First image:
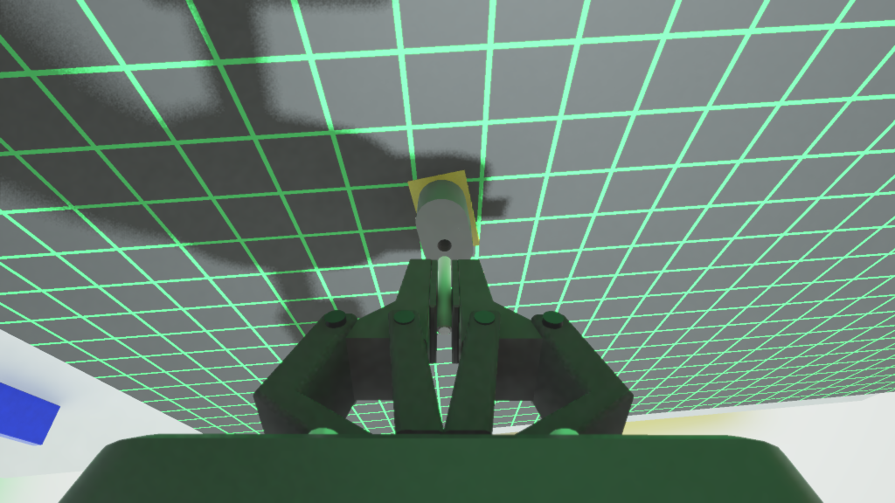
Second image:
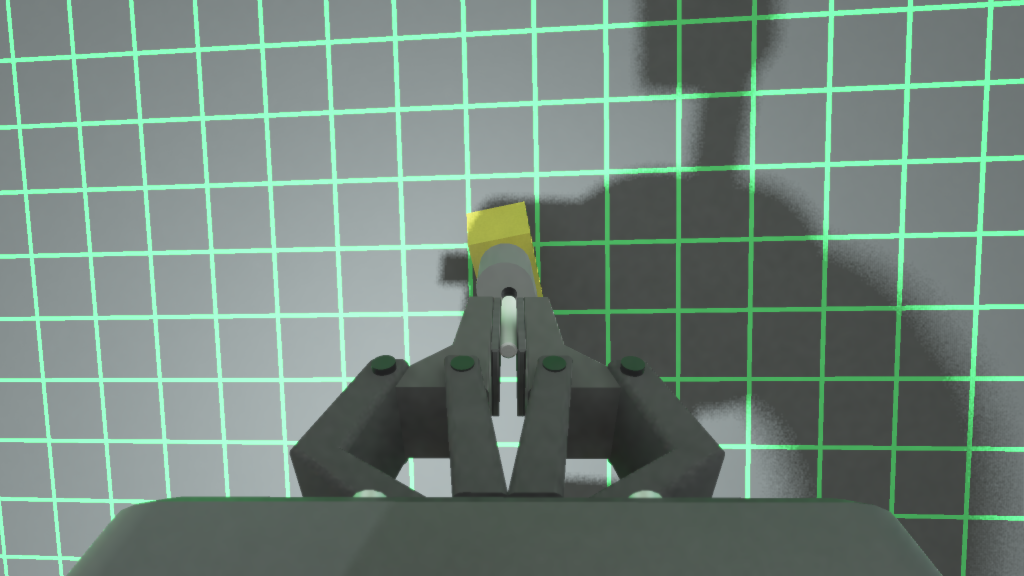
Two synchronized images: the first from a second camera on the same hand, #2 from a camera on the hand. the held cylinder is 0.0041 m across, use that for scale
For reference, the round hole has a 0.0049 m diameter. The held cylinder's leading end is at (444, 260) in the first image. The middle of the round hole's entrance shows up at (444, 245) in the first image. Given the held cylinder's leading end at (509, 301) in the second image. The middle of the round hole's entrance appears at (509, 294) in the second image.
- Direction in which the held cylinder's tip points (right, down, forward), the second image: [0.00, -0.34, 0.94]
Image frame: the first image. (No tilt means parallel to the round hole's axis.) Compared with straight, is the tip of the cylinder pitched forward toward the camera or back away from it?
The tip is pitched forward toward the camera.
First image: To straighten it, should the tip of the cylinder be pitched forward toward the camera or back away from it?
The tip should be pitched back away from the camera.
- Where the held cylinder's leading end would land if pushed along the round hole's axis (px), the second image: (509, 290)
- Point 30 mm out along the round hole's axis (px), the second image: (508, 347)
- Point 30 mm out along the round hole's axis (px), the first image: (444, 299)
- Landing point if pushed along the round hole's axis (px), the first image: (444, 248)
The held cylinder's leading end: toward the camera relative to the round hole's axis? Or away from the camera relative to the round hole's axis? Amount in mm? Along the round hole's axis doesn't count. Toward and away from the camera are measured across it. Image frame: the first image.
Away, 1.2 mm
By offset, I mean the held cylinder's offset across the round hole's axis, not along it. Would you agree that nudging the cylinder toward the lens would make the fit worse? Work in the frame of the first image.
No
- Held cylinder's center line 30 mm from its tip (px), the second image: (508, 349)
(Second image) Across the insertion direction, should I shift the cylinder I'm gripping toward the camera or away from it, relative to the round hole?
I should shift it away from the camera.
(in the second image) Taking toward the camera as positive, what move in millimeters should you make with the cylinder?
-1.2 mm
